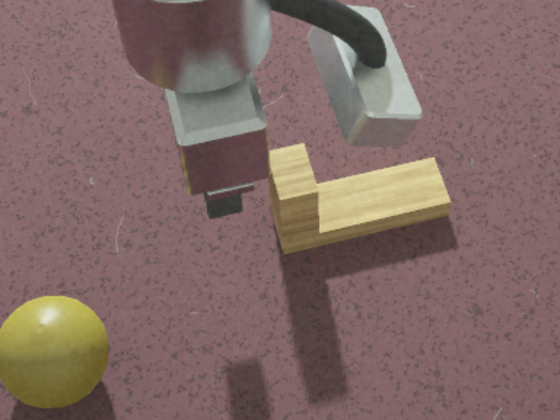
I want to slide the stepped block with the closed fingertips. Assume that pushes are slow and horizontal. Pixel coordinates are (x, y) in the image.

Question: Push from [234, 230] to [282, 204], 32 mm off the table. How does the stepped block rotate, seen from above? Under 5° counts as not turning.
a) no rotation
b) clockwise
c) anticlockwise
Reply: a
